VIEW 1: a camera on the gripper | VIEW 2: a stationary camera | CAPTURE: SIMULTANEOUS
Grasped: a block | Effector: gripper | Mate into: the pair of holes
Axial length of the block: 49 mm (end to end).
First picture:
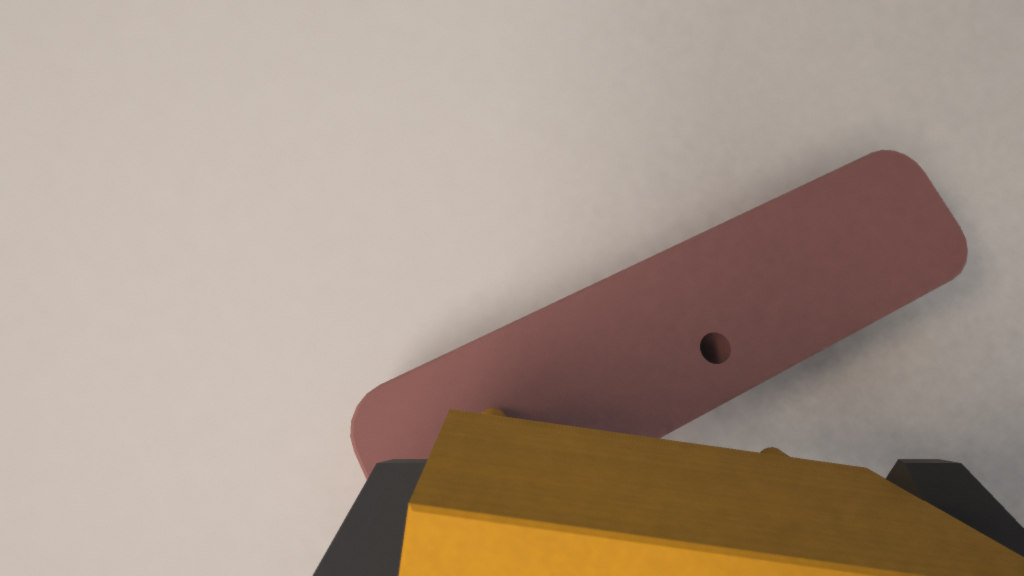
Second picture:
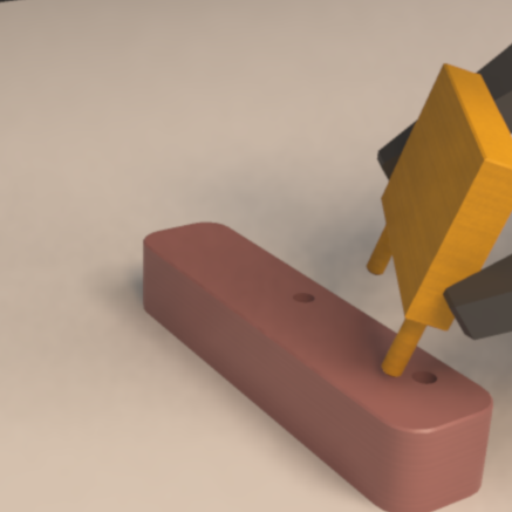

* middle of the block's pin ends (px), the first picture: (631, 441)
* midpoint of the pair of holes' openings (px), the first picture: (603, 406)
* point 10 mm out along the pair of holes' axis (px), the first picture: (622, 398)
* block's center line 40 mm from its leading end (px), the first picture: (711, 559)
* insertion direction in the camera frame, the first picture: [-0.12, 0.25, 0.96]
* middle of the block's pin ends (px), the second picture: (381, 317)
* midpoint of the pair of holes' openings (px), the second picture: (359, 334)
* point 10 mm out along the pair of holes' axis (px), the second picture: (363, 291)
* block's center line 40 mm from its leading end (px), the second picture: (463, 153)
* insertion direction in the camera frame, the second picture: [-0.01, 0.92, 0.40]
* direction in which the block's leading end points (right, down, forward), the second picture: [-0.30, 0.83, 0.47]
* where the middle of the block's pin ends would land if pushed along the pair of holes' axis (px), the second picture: (380, 327)
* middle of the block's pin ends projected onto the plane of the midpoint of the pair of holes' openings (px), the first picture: (626, 442)
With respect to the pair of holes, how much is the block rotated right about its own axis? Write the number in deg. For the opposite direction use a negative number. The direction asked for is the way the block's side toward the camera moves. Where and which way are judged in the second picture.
-34
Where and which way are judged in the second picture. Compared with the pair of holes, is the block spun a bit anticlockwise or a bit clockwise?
clockwise
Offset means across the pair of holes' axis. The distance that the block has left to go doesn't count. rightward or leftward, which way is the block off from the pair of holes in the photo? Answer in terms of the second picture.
rightward
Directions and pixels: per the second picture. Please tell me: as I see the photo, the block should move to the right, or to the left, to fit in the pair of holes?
To the left
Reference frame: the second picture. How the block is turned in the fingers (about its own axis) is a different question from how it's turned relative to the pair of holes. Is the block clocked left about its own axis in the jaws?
yes
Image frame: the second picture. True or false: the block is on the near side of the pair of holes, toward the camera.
False
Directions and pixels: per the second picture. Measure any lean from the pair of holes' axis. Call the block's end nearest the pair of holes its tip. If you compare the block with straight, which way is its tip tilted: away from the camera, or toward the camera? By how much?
Away from the camera, 2 degrees
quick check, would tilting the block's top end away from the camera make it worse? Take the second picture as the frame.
no
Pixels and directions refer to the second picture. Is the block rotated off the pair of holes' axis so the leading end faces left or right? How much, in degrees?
left, 18°
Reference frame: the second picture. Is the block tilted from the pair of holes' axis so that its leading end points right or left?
left
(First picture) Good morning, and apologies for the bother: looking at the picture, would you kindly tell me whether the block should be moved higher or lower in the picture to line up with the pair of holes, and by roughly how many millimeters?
Higher, by 6 mm
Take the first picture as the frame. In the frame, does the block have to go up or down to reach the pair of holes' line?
It has to go up in the frame.
